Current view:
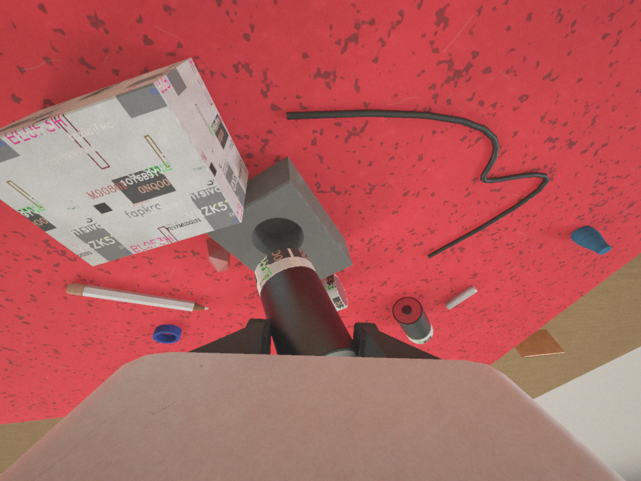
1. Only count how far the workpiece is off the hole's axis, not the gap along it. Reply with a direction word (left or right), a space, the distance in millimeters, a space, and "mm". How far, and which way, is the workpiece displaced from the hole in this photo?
right 2.0 mm
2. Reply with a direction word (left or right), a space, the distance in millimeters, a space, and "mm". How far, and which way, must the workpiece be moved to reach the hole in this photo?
left 2.0 mm
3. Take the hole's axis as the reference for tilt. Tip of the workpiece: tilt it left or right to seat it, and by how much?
Right by 15°
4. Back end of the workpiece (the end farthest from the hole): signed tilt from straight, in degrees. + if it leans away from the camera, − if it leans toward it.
-2°
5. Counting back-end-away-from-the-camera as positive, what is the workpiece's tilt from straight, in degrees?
-2 degrees
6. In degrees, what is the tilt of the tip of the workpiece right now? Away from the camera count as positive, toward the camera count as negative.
+2°
